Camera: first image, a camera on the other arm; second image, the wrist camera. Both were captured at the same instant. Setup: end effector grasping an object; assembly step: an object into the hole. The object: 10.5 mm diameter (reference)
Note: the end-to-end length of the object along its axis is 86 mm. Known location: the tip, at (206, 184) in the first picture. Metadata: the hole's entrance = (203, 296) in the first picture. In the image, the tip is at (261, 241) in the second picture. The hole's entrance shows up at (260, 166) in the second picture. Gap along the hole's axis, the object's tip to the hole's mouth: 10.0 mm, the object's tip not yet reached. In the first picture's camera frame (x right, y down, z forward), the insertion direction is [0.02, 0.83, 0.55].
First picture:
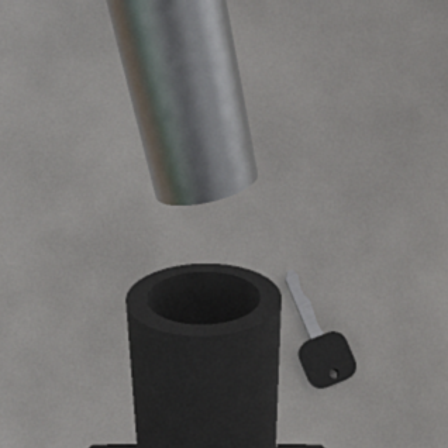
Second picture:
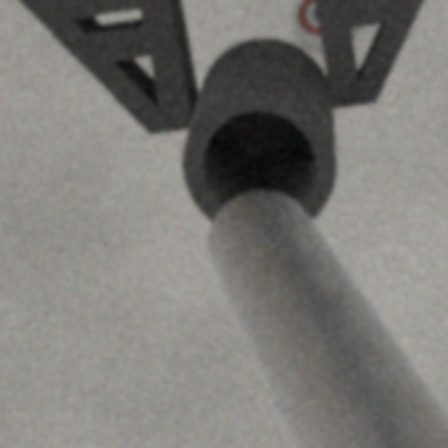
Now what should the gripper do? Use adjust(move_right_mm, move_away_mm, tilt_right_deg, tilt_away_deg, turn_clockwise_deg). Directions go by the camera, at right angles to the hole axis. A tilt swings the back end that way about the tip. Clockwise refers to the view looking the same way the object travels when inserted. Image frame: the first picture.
adjust(-0.5, -5.0, 11, -1, 0)
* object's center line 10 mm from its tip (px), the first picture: (184, 83)
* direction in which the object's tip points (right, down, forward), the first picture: [0.21, 0.83, 0.52]
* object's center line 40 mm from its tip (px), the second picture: (349, 395)
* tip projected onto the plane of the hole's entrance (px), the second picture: (264, 212)
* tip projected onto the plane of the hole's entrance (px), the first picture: (207, 275)
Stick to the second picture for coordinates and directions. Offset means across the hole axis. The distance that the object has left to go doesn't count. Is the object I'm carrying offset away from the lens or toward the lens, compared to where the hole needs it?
It's offset away from the lens.
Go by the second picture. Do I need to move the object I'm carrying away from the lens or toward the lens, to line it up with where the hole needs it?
I need to move it toward the lens.
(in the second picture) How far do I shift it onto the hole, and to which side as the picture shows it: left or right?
0.9 mm to the left
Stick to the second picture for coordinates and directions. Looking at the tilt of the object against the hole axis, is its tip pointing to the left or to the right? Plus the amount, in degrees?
left, 11 deg
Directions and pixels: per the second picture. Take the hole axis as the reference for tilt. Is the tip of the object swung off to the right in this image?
No.
